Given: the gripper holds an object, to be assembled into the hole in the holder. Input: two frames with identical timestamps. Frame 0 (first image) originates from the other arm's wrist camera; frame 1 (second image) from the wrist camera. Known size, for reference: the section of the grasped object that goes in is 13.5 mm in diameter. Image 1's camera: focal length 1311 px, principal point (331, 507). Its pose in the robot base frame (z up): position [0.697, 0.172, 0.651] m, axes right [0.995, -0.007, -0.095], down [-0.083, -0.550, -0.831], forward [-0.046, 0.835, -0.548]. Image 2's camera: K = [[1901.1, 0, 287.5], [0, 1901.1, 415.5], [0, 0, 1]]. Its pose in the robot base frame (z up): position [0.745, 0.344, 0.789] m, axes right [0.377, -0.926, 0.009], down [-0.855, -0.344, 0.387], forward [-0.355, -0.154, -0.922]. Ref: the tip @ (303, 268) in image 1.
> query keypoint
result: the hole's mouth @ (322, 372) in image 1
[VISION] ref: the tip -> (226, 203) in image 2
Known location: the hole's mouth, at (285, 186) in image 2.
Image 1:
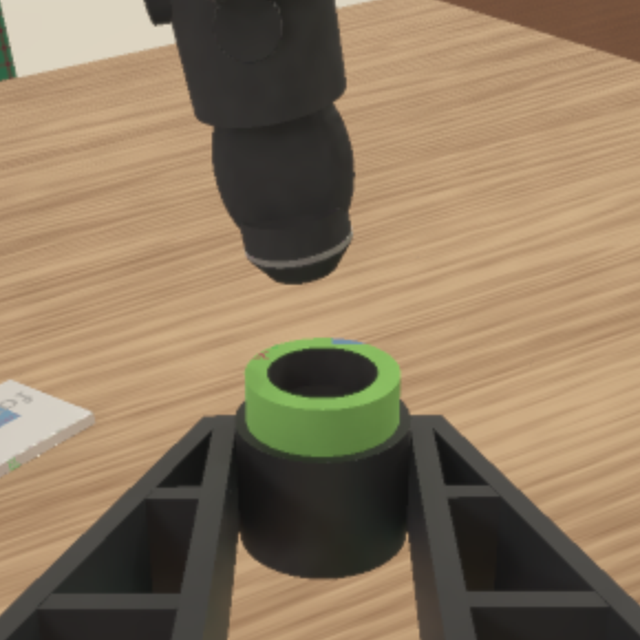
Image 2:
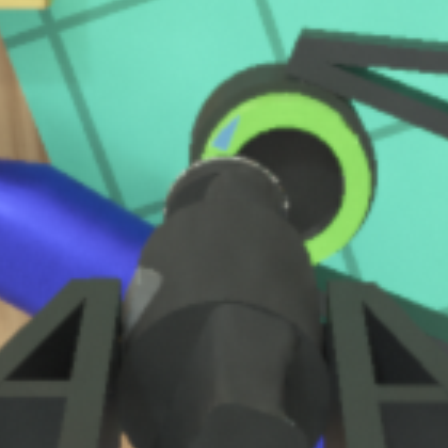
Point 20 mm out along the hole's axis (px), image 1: (321, 219)
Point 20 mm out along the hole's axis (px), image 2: (292, 222)
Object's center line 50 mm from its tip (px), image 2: (223, 412)
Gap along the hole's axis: 11.2 mm
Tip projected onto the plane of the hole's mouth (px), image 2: (225, 184)
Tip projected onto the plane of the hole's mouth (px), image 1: (304, 348)
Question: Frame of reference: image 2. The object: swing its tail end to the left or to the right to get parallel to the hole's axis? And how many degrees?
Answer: Right, 1°
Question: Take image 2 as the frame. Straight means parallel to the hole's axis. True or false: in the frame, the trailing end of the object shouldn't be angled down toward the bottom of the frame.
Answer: True
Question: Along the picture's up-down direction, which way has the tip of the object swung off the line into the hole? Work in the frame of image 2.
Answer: Upward
